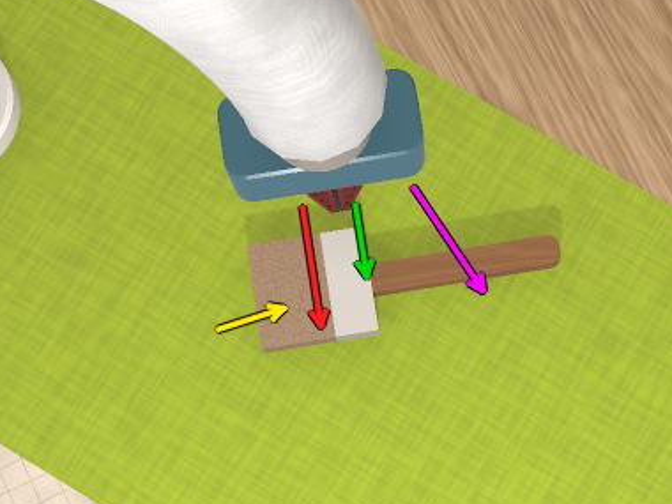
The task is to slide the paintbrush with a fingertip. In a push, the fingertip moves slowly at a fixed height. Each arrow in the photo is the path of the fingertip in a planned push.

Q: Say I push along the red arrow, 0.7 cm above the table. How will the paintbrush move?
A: It slides, and turns counterclockwise by about 30° (seen from above).
